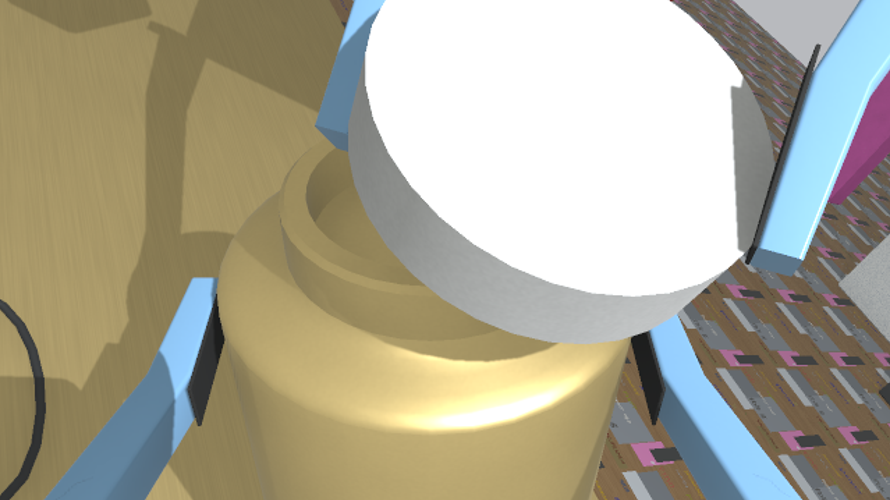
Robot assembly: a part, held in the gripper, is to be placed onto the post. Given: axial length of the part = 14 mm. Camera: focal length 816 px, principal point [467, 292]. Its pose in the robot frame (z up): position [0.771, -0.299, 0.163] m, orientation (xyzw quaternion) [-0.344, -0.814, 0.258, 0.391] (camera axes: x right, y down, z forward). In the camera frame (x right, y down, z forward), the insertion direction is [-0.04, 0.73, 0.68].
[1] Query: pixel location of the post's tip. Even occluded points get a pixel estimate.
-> [430, 188]

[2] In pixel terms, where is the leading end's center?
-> [543, 165]

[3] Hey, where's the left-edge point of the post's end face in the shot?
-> [287, 180]

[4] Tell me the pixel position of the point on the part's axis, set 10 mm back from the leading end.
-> [569, 121]

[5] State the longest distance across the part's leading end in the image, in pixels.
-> 395 px

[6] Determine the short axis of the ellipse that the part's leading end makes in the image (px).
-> 296 px

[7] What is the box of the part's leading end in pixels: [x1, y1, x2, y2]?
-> [347, 18, 719, 344]

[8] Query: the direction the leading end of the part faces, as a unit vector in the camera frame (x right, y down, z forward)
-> [-0.28, 0.46, 0.84]

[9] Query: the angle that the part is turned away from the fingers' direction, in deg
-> 65°

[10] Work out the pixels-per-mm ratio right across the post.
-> 5.9

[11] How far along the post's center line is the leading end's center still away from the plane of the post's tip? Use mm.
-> 15.1 mm

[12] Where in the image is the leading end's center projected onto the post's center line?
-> [431, 110]

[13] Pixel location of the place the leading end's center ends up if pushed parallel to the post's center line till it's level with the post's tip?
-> [534, 245]

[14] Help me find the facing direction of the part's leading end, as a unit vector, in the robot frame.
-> [-0.39, -0.05, -0.92]

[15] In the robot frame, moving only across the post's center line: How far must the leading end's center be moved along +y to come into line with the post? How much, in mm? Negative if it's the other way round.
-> -20.7

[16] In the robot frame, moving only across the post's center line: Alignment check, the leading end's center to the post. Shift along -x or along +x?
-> -x

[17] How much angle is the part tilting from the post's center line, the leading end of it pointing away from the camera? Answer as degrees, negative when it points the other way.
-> 18

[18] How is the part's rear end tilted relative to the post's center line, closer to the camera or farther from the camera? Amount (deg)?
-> Closer, 18°

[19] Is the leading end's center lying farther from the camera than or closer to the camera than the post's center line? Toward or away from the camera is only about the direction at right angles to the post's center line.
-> Closer

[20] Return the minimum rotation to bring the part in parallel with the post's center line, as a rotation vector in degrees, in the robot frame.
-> [20, -6, -8]
